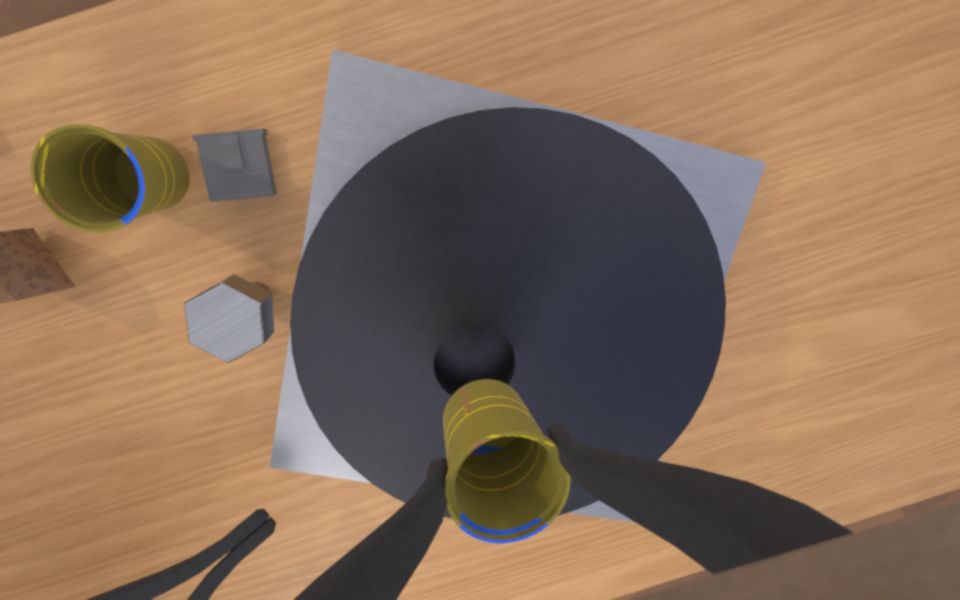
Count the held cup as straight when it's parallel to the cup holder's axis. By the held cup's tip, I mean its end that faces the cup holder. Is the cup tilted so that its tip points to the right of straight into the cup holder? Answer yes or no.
no

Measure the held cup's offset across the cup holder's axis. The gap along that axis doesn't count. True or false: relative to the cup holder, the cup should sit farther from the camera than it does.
False

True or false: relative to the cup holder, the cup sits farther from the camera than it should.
True

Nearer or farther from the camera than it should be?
farther
